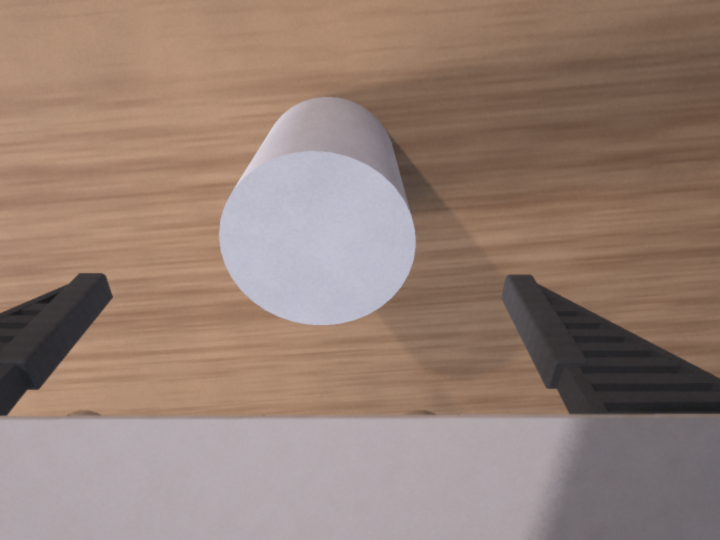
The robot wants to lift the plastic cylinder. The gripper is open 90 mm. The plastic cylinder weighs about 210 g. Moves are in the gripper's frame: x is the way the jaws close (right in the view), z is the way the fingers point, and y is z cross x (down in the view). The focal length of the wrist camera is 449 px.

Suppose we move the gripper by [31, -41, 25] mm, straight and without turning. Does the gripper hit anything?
No.

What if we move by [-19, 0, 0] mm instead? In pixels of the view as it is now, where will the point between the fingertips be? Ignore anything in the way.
[225, 285]

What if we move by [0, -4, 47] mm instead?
[320, 193]

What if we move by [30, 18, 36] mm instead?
[412, 271]

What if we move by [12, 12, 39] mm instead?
[357, 250]
